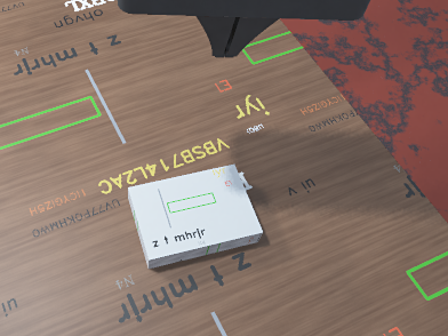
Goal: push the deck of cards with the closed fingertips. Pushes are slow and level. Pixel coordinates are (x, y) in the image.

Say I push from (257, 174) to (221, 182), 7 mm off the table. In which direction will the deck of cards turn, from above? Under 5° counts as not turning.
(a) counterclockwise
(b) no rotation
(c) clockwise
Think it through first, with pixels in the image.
In the image, it goes mostly left.
The center of mass is at (192, 214).
The push's line passes above the center of mass.
Pushing left, above the center of mass, turns it counterclockwise.
Answer: a
